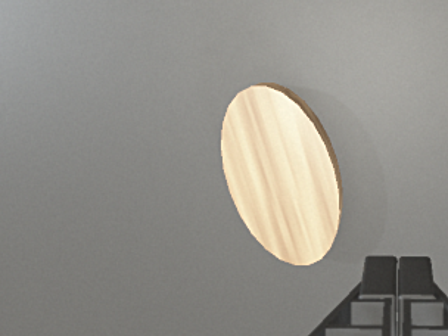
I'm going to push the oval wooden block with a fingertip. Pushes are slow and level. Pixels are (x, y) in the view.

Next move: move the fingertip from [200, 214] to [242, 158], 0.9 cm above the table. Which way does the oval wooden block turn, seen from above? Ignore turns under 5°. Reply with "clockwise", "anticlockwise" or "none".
clockwise
